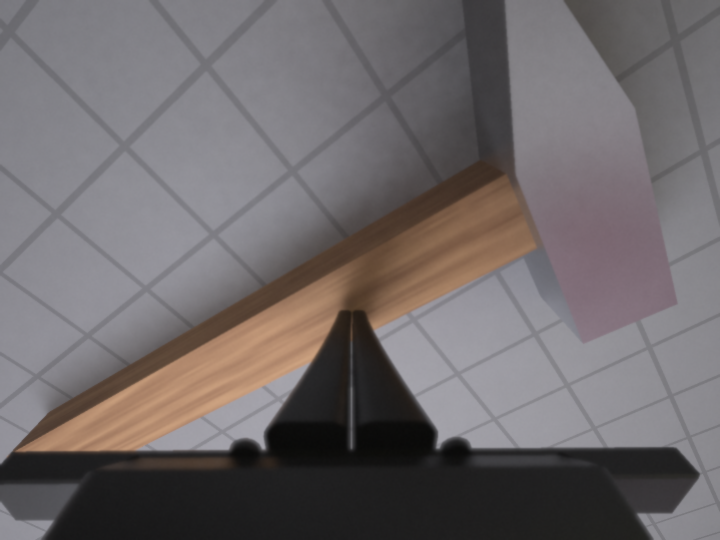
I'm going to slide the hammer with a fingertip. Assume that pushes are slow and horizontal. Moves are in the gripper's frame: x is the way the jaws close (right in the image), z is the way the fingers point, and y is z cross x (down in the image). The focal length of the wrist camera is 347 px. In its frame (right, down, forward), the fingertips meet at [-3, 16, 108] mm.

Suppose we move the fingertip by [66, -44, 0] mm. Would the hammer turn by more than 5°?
No.

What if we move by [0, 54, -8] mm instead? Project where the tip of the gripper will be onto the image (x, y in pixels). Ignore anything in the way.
[351, 457]

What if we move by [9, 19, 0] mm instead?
[378, 367]

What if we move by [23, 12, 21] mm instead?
[410, 313]

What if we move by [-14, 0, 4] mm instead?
[307, 314]

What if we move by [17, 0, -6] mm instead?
[407, 333]
